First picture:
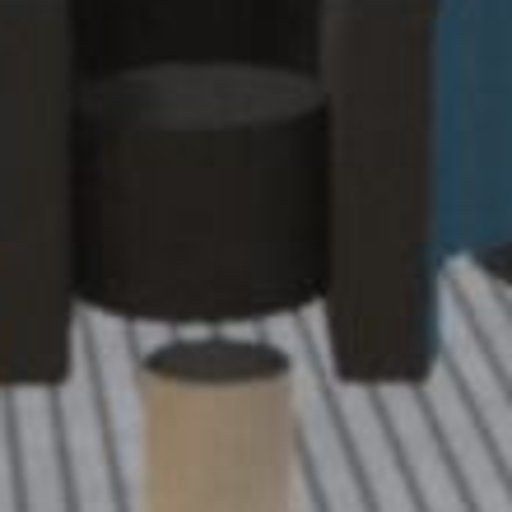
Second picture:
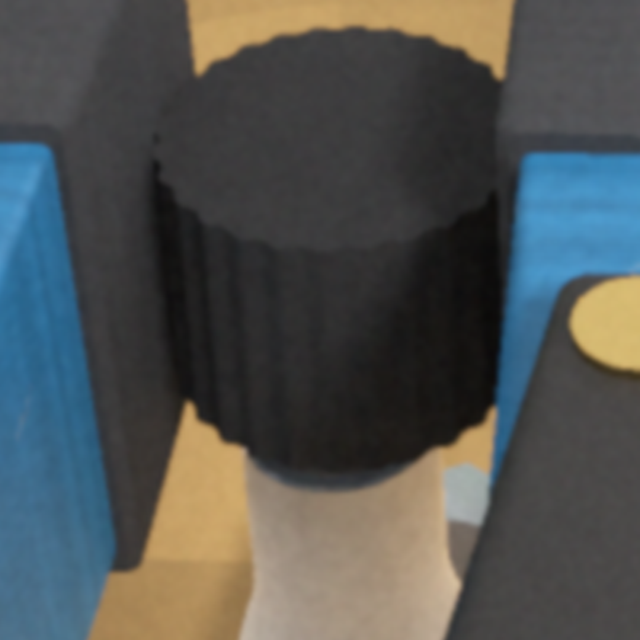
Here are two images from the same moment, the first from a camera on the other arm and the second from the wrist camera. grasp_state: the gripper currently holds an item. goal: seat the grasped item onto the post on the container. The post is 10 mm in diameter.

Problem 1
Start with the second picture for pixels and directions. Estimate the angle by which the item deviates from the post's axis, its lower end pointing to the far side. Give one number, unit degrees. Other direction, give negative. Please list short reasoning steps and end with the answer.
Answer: If it were straight, the item would be seen about 48° from end-on
It's seen about 48° from end-on
Its top leans 48 - 48 = 0°
So: 0

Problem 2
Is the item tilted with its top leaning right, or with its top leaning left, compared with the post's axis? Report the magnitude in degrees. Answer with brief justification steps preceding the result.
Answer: Lower end at (350, 343)
10 mm back along its center line: (342, 179)
If it were straight, that would be at (338, 179)
The difference has a component of 4.9 px right
At about 21.62 px/mm, that's 4.9 / 21.62 = 0.2 mm
Its top leans asin(0.2 / 10) = 1° that way, so its lower end points left
So: right, 1°

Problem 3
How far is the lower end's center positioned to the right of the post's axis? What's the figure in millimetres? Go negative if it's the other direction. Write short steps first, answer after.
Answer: Lower end at (350, 343), post at (339, 415)
Gap along the axis ≈ 5.1 mm
Pushed straight on, it lands at (356, 420)
Its miss has a component of 16.8 px right
Scale that way ≈ 20.19 px/mm
Offset = 16.8 / 20.19 = 0.8 mm
So: 0.8

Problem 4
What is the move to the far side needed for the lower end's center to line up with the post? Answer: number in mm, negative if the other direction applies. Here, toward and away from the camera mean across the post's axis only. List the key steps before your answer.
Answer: The second picture: lower end at (350, 343), post at (339, 415)
The first picture: lower end at (203, 286), post at (217, 360)
Let g be the gap along the axis, d the offset away from the second picture's camera, and s the offset to the right in the second picture
s ≈ 0.8 mm
In the second picture it looks 3.3 mm out along the axis: 0.73 g + 0.69 d = 3.3
In the first picture it looks 4.9 mm out along the axis: 0.95 g - 0.31 d - 0.07 s = 4.9
Solving: g = 5.0 mm, d = -0.5 mm
So: 0.5
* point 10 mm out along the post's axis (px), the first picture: (217, 215)
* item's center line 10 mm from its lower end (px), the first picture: (198, 138)
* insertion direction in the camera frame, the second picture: [0.02, 0.88, 0.48]
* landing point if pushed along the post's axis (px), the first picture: (203, 359)
